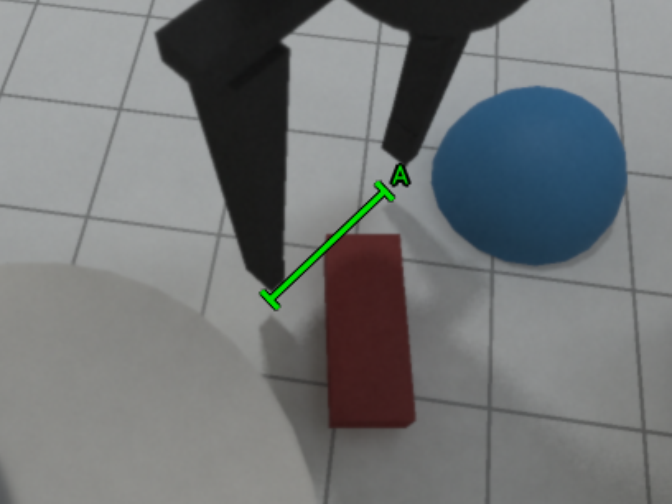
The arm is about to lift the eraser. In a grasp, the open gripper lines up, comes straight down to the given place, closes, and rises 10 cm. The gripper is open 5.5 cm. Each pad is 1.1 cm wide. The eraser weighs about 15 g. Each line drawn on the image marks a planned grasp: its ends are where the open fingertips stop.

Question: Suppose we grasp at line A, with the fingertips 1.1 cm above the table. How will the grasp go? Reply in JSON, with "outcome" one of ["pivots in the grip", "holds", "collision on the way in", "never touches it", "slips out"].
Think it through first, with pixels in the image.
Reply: Open fingertips: (269, 299) and (384, 191)
Way in: clear.
The fingers overlap it by 0.2 cm from their tips.
They meet a corner or a slope.
That's too steep for friction to hold.
Answer: {"outcome": "slips out"}
